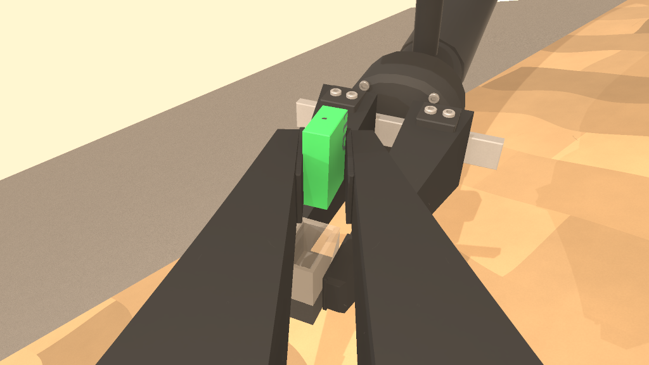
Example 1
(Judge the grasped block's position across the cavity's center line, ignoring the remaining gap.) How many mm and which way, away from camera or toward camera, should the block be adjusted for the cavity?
3.9 mm away from the camera.

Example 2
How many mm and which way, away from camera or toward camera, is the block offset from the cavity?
3.9 mm toward the camera.

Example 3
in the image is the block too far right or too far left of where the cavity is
too far right

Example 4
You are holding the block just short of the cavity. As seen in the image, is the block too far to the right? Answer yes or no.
Yes

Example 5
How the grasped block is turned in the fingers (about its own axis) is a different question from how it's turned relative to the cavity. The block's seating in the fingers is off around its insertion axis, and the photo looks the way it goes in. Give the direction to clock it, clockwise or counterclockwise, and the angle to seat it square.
counterclockwise, 18.3°

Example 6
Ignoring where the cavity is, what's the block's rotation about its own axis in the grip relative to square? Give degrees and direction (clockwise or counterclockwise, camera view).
18.3° clockwise

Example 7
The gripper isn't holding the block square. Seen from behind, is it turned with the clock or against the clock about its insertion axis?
It's turned with the clock.

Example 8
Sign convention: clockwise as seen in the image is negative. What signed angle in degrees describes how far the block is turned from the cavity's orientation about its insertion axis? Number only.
3.6

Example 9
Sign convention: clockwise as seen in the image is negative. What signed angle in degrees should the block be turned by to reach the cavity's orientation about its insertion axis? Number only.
-3.6

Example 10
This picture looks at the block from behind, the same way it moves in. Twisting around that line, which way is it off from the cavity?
Counterclockwise.
